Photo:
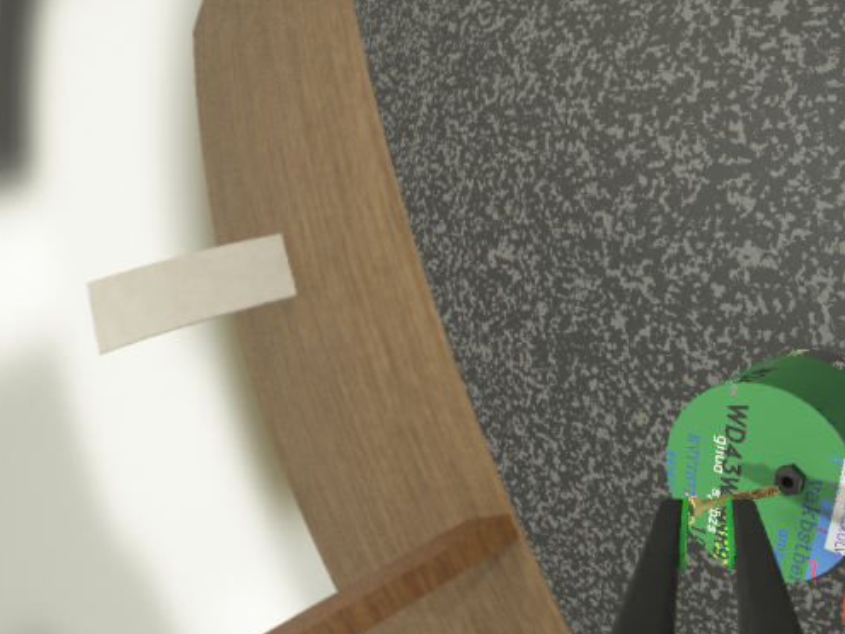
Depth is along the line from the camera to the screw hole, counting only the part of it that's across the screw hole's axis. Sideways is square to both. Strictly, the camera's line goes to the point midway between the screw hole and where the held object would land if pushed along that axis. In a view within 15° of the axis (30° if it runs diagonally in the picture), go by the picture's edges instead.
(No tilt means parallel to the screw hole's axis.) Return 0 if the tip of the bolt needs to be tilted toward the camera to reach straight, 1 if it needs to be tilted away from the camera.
1
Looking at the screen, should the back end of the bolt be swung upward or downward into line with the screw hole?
downward
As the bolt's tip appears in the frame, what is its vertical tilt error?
Tip tilted down
